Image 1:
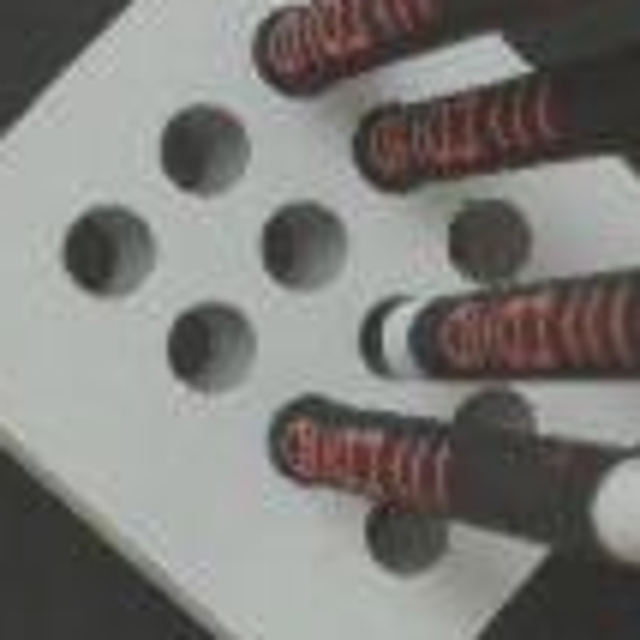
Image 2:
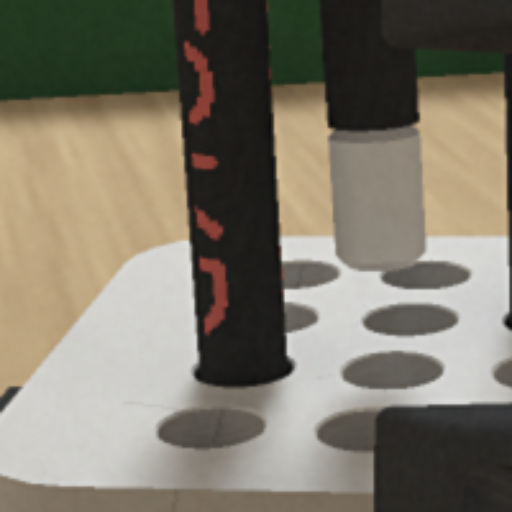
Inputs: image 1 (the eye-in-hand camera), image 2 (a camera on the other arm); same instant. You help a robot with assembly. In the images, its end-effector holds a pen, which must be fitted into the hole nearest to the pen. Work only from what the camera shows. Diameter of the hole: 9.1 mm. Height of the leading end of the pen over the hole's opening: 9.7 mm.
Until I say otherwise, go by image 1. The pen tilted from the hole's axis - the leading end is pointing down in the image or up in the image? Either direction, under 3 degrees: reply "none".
none

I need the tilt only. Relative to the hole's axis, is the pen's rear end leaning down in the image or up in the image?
Up

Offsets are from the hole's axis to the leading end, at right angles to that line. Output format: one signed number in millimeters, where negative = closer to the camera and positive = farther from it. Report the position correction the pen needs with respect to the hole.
1

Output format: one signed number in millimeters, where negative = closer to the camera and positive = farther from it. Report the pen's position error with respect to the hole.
-1

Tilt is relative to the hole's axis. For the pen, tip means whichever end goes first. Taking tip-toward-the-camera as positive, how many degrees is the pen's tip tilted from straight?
-4 degrees

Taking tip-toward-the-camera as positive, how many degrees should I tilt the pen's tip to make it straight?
4 degrees

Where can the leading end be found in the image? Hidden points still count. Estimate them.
(420, 341)

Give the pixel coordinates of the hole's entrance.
(402, 340)

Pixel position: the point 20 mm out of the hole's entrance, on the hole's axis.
(462, 343)

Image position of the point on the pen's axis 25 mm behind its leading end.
(480, 336)

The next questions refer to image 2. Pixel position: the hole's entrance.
(392, 369)

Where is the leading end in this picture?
(381, 263)

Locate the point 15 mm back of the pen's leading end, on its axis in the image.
(371, 94)

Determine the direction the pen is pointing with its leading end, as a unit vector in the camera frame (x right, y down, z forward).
[0.06, 0.97, 0.21]

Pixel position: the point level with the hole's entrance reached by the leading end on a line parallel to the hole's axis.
(385, 366)

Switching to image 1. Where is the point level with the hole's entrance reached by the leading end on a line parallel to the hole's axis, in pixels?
(392, 339)
